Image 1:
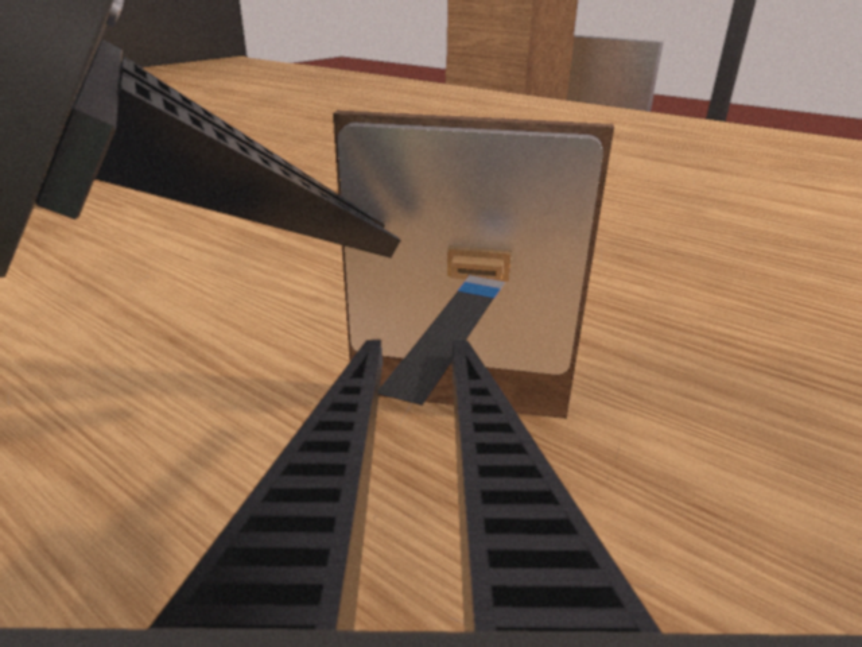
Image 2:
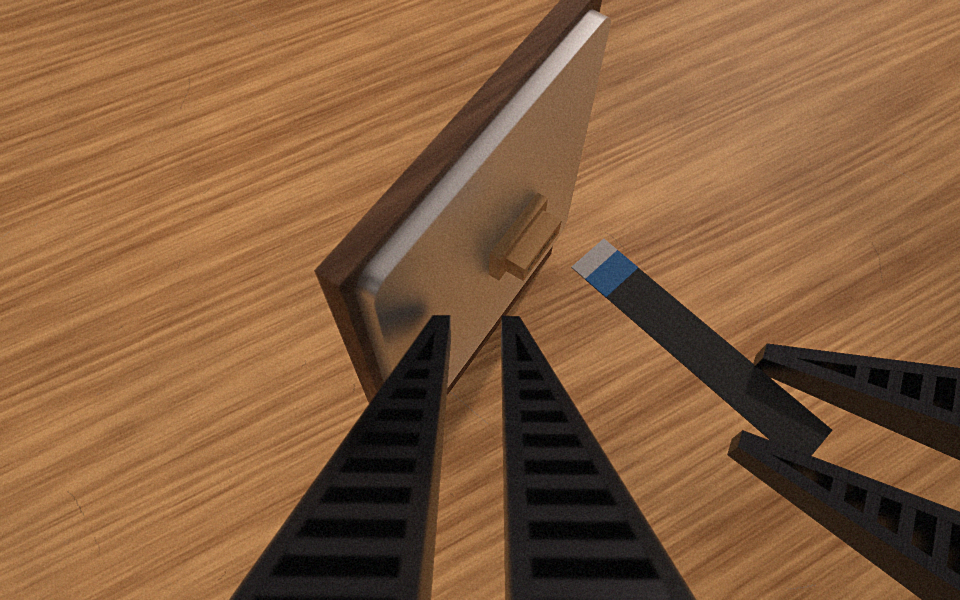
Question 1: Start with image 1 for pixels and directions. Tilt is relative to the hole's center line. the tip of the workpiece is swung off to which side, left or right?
right

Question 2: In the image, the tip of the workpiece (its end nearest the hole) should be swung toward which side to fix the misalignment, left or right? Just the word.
left

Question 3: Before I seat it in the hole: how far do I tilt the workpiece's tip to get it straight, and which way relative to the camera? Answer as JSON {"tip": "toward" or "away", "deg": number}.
{"tip": "away", "deg": 2.1}

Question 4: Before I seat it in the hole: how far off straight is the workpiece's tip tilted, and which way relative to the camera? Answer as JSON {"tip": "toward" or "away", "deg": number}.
{"tip": "toward", "deg": 2.1}

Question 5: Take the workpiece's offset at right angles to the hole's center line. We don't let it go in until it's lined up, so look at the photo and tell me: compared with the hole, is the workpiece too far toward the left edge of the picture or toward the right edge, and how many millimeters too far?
Toward the right edge, 3.4 mm

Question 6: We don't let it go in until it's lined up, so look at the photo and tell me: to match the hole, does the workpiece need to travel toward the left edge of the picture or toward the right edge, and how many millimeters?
Toward the left edge, 3.4 mm

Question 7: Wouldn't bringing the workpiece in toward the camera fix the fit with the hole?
No

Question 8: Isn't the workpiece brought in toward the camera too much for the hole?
Yes

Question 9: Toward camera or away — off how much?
2.9 mm toward the camera.
